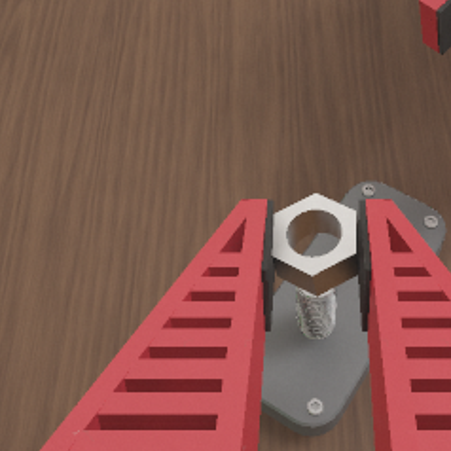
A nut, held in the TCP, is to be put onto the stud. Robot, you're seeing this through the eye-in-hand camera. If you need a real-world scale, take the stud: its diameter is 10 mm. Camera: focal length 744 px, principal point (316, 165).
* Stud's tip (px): (316, 279)
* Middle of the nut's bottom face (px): (318, 255)
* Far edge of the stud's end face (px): (316, 261)
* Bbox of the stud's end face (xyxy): [295, 261, 336, 298]
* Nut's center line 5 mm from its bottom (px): (316, 242)
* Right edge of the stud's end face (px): (336, 279)
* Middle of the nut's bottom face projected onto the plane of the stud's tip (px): (318, 313)
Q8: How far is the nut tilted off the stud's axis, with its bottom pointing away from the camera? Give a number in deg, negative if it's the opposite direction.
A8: -2
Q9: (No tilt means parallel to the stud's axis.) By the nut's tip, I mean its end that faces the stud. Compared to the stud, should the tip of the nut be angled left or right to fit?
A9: Left.
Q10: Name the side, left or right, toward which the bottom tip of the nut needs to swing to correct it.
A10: left
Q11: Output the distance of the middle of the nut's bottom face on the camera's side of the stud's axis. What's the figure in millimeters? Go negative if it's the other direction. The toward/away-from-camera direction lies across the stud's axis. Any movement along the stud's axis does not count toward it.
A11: 8.6
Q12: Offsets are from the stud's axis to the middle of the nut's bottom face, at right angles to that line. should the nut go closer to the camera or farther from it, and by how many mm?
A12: farther from the camera, 8.6 mm
